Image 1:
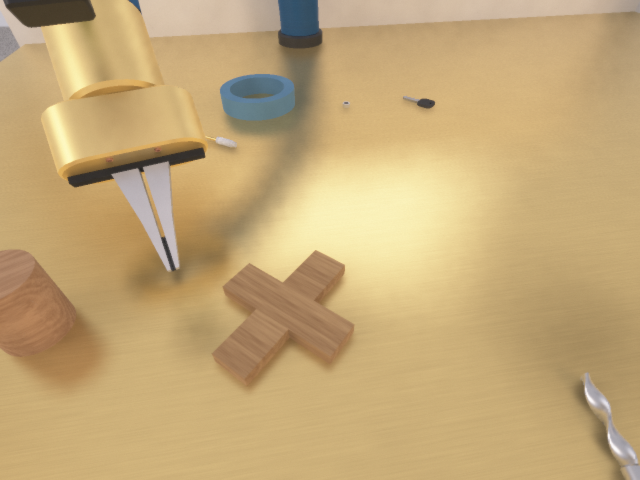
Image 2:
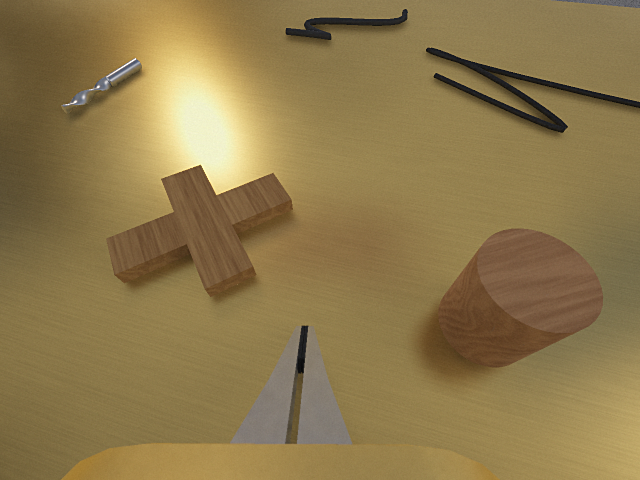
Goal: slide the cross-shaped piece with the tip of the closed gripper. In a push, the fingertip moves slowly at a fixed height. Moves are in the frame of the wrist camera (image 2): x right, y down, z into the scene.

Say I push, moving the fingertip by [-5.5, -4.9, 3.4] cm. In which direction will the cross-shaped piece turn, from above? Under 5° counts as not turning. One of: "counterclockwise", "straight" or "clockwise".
straight

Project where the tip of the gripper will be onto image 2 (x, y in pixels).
[219, 239]

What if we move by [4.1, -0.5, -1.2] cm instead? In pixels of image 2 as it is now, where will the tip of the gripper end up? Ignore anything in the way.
[389, 329]

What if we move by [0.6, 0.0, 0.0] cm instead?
[317, 332]
